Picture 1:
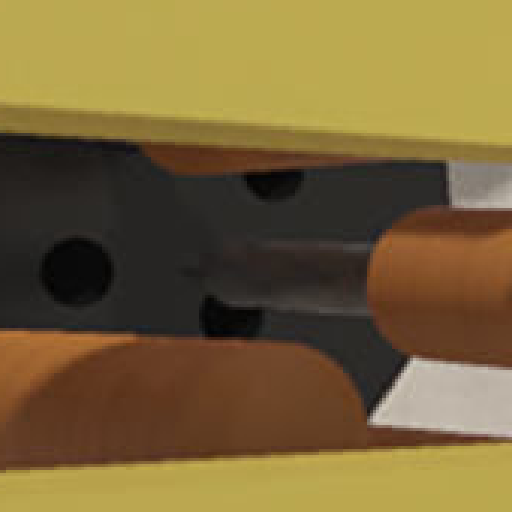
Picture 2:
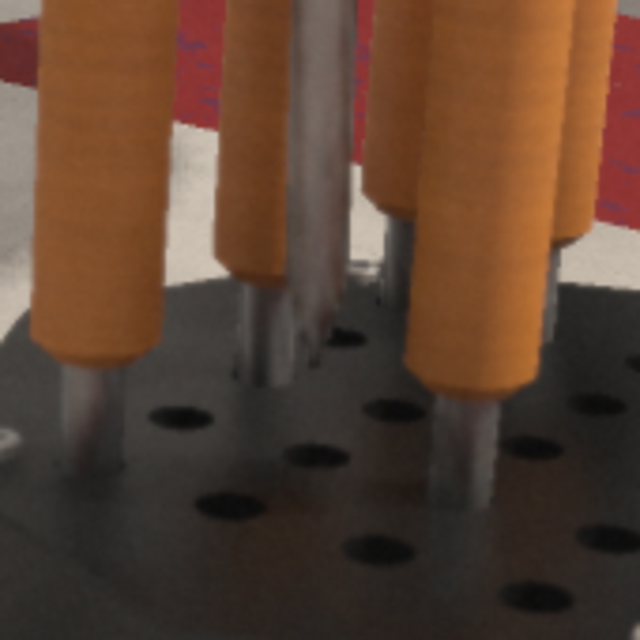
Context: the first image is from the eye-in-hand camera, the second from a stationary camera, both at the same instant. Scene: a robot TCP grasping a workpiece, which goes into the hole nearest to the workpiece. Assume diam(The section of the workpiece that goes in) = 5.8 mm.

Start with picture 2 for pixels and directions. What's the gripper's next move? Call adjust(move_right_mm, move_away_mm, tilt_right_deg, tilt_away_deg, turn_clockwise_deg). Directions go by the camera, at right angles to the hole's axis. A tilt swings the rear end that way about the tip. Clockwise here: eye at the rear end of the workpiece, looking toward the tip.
adjust(0.8, 4.8, 2, 1, 0)
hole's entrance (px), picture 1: (77, 272)
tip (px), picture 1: (186, 269)
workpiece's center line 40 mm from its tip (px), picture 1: (451, 285)
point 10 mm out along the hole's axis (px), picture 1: (128, 272)
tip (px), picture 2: (313, 367)
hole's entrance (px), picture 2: (316, 456)
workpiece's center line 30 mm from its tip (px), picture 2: (323, 48)
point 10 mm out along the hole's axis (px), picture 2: (323, 357)
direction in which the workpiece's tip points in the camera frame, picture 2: [-0.04, 0.94, 0.33]
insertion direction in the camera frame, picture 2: [-0.08, 0.95, 0.32]
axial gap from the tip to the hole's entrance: 10.7 mm
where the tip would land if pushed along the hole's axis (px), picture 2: (306, 474)
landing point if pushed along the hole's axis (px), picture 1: (131, 269)
